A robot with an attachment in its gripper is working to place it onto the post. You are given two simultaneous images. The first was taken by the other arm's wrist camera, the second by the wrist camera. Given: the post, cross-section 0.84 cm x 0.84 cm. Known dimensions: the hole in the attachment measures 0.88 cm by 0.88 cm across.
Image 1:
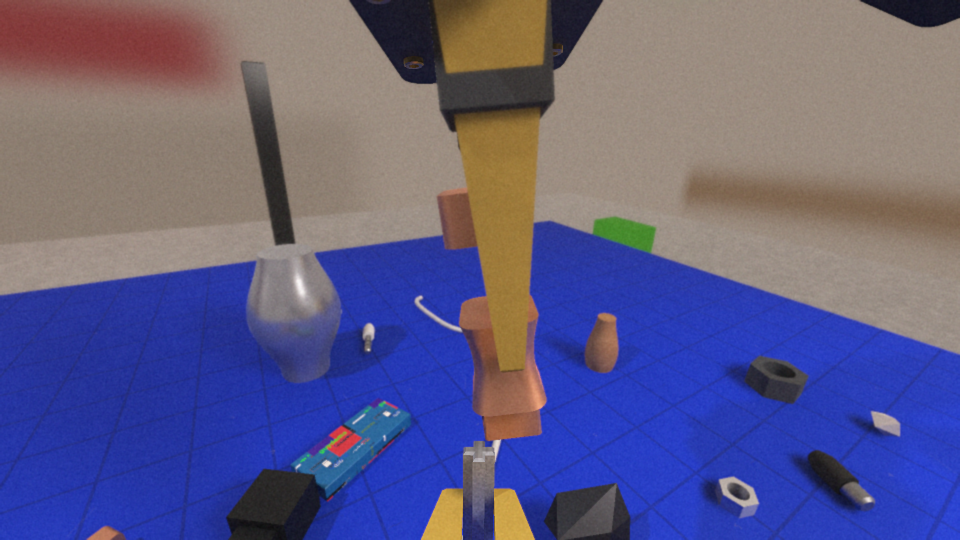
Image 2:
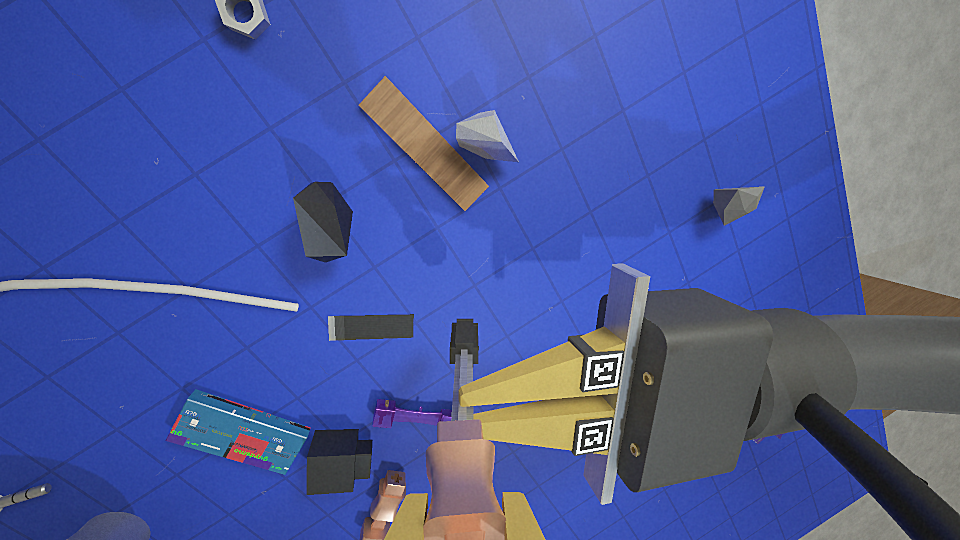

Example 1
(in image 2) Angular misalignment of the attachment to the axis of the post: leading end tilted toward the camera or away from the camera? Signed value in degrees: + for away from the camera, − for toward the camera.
-8

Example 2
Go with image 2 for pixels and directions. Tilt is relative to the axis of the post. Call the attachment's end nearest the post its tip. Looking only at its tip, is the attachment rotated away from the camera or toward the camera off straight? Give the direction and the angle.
Toward the camera, 8°

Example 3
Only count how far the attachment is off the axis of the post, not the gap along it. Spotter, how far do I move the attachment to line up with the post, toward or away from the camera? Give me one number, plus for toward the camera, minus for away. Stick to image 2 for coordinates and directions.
-8.5 mm

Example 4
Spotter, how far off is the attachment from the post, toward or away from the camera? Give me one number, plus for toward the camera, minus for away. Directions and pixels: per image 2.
+8.5 mm

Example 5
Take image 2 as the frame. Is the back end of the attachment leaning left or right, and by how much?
Right, 4°

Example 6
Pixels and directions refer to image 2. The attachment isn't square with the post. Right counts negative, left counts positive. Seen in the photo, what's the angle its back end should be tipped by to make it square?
4°

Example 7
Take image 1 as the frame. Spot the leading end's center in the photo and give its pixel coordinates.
x=511, y=420

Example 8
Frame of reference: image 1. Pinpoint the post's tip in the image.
x=479, y=449

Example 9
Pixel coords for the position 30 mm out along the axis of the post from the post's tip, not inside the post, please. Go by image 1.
x=480, y=343

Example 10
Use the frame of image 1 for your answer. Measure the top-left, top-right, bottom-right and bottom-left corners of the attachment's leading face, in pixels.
x=484, y=407, x=534, y=401, x=542, y=435, x=485, y=442

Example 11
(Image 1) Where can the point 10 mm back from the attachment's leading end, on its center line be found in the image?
x=507, y=387

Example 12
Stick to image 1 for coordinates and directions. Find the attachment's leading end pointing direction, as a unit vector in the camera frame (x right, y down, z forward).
[0.13, 0.95, 0.28]

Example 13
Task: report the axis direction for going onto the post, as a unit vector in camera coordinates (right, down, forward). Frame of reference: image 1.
[-0.01, 0.98, 0.21]

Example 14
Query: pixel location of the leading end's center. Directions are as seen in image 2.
x=459, y=435

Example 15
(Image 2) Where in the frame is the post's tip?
x=461, y=439

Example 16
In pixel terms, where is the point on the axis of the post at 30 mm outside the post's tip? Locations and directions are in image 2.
x=459, y=514

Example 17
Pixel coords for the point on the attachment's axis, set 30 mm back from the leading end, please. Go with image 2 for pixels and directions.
x=464, y=528

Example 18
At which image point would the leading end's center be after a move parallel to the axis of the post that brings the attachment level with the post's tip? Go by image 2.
x=459, y=419

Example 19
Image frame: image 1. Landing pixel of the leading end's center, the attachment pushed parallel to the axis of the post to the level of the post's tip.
x=510, y=447

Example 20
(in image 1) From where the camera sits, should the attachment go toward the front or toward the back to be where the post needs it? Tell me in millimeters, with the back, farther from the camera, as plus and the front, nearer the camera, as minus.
-1.2 mm

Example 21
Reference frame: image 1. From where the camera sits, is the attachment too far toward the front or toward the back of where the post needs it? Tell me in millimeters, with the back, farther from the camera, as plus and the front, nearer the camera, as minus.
+1.2 mm
